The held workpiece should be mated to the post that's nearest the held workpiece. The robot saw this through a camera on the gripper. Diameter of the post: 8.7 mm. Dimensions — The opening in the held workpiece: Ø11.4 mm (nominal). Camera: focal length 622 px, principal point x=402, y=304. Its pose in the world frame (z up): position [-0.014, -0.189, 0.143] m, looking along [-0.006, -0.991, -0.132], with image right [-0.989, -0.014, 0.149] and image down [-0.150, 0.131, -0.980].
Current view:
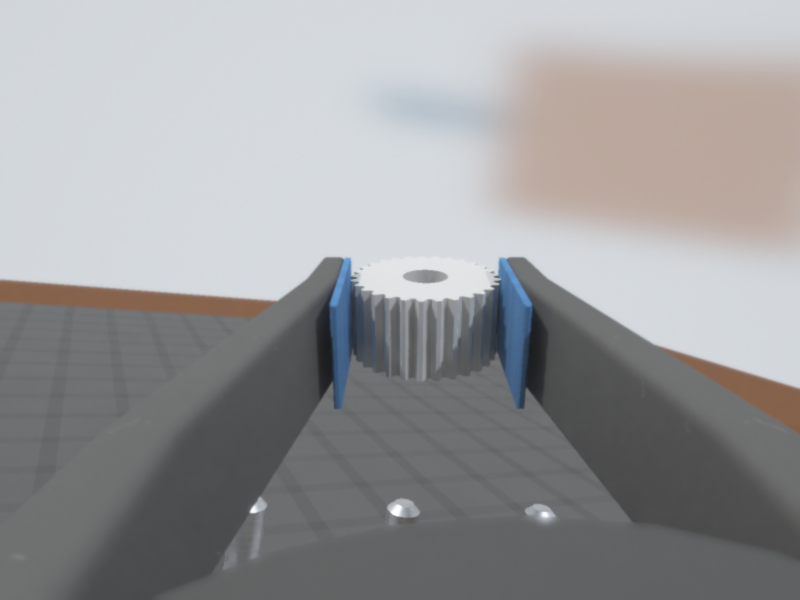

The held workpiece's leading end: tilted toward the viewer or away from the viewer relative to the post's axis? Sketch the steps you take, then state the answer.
If it were straight, the held workpiece would be seen about 79° from end-on
It's seen about 66° from end-on
Its top leans 79 - 66 = 13° toward the viewer, so its leading end points away from the viewer
Answer: away
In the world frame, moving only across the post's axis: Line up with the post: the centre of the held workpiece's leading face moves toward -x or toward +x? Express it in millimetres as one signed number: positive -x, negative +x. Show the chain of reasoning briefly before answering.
Move to the right ≈ 1.2 mm, along [-1.00, 0.06, 0.00]
Move away from the viewer ≈ -2.4 mm, along [-0.06, -1.00, 0.00]
x: 1.2 × -1.0 + -2.4 × -0.06 = -1.1 mm
Answer: 1.1
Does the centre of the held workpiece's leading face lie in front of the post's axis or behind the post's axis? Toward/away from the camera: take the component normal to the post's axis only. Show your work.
Leading end at x=424, y=348, post at x=404, y=503
Gap along the axis ≈ 41.1 mm
Pushed straight on, it lands at x=400, y=498
Its miss has a component of 4.0 px away from the viewer
Scale that way ≈ 1.66 px/mm
Offset = 4.0 / 1.66 = 2.4 mm
Answer: behind
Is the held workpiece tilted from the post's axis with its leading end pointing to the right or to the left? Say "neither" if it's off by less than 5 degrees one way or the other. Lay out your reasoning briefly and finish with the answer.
Leading end at x=424, y=348
10 mm back along its center line: x=424, y=312
If it were straight, that would be at x=430, y=311
The difference has a component of 5.1 px to the left
At about 3.93 px/mm, that's 5.1 / 3.93 = 1.3 mm
Its top leans asin(1.3 / 10) = 7° that way, so its leading end points to the right
Answer: right
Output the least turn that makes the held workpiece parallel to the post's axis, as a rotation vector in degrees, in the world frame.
[12, -8, 0]
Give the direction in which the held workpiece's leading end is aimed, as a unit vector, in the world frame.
[-0.14, -0.22, -0.97]
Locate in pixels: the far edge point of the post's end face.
x=405, y=498
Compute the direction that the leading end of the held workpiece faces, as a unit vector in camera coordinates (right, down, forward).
[0.00, 0.94, 0.34]
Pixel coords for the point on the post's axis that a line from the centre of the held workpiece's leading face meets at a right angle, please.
x=428, y=351
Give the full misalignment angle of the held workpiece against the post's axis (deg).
15
